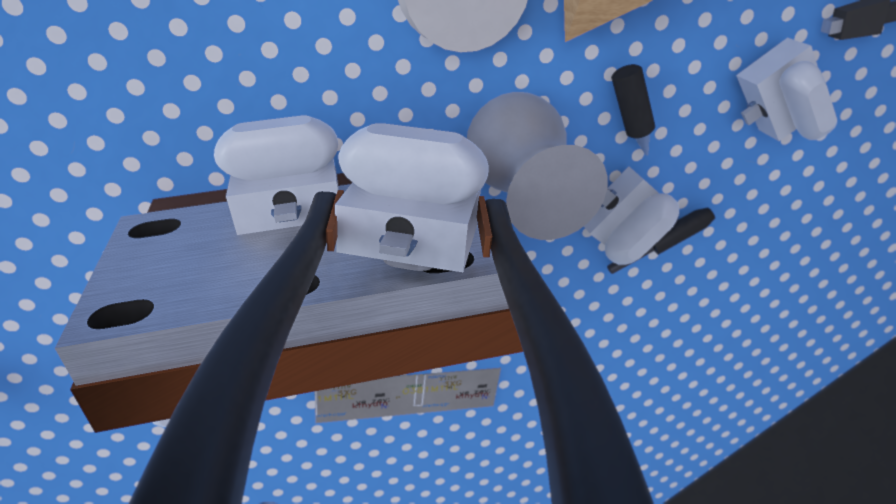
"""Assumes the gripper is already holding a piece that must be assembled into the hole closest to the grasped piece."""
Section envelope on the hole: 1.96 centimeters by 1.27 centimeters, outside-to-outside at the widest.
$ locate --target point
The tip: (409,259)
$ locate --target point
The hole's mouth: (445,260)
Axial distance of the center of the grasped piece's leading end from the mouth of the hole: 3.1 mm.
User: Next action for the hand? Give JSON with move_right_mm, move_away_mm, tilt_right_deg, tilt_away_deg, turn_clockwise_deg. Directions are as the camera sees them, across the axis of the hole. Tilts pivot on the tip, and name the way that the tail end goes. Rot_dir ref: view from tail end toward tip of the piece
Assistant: {"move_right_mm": 12.0, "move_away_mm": 2.2, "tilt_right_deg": -7, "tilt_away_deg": -2, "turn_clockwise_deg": -23}

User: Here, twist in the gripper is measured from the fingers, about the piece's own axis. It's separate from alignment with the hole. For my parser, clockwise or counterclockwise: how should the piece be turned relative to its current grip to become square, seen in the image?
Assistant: counterclockwise

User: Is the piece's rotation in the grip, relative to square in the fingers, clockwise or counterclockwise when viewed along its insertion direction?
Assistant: Clockwise

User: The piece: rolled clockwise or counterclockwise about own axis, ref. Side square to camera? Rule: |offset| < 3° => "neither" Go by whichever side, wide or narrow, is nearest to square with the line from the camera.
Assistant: Clockwise
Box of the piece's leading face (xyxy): [383, 249, 435, 270]
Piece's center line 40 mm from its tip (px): (414,146)
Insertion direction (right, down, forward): [0.05, 0.83, 0.55]
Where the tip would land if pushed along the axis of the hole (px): (410,267)
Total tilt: 7°
